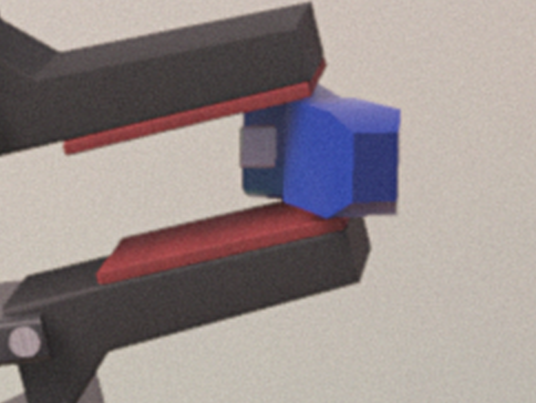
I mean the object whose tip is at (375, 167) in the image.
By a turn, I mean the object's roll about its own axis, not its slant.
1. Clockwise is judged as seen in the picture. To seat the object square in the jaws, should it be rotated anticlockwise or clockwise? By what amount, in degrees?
anticlockwise, 15 degrees

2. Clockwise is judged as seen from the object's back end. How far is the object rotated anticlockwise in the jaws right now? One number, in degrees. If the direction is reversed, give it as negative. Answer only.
15

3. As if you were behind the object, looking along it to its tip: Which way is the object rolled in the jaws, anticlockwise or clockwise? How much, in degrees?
anticlockwise, 15 degrees
